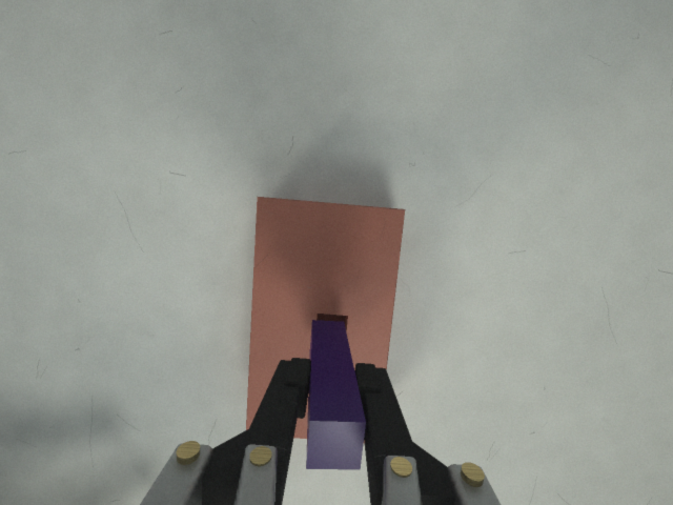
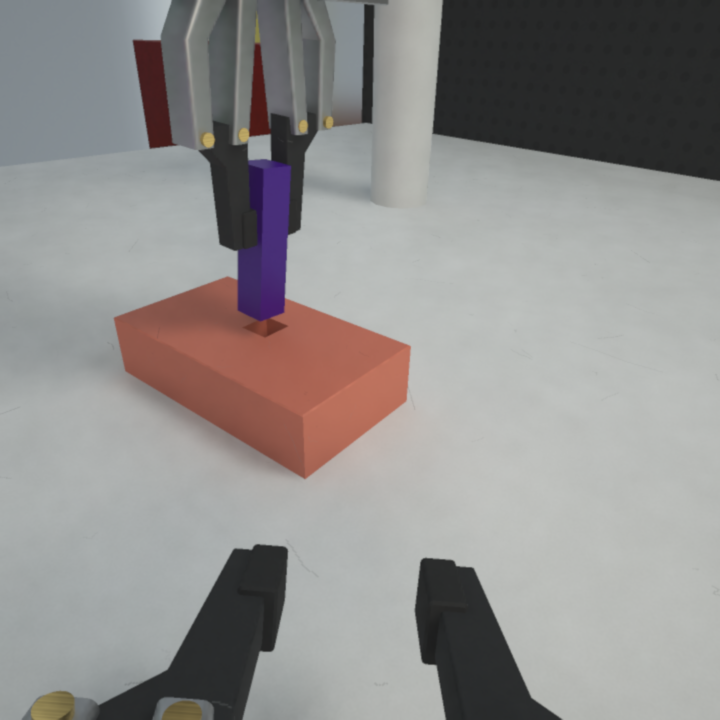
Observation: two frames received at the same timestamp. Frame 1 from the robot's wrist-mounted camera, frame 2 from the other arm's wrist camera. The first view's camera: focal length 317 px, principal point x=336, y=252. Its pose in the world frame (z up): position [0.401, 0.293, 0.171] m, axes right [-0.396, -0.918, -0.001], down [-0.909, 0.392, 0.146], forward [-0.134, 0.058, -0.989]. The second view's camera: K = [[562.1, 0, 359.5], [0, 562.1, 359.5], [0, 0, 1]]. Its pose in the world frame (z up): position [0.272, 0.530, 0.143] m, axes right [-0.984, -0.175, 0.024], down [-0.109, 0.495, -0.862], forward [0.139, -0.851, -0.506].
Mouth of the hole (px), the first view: x=331, y=329
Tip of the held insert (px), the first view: x=326, y=335
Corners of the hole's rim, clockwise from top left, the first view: x=317, y=313, x=348, y=315, x=345, y=345, x=314, y=342
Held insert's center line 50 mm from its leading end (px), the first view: x=333, y=413
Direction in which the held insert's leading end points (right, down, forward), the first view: [-0.07, -0.20, 0.98]
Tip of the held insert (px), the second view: x=261, y=311
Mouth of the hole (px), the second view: x=265, y=326
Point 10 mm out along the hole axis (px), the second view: x=264, y=306
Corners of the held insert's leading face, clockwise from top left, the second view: x=237, y=310, x=261, y=302, x=284, y=312, x=260, y=321
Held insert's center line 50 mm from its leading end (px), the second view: x=263, y=194
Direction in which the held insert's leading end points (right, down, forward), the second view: [-0.10, 0.87, 0.48]
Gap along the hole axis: 8 mm
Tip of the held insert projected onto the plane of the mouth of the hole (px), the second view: x=262, y=328
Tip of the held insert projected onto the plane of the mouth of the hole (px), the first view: x=327, y=328

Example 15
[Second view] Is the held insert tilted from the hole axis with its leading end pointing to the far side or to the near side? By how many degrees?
Near side, 1°

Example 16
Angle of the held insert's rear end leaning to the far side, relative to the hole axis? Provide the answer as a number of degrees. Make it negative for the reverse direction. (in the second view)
1

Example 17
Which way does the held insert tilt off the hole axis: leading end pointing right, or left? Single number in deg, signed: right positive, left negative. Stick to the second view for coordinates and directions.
-5

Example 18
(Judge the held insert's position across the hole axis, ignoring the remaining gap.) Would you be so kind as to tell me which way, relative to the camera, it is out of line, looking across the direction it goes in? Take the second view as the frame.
Toward the camera

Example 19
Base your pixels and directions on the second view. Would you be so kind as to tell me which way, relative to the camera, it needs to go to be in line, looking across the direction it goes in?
Away from the camera

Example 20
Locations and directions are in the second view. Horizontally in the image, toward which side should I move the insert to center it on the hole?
The right.

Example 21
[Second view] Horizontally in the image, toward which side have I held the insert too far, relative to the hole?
The left.

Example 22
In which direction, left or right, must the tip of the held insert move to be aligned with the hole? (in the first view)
Right
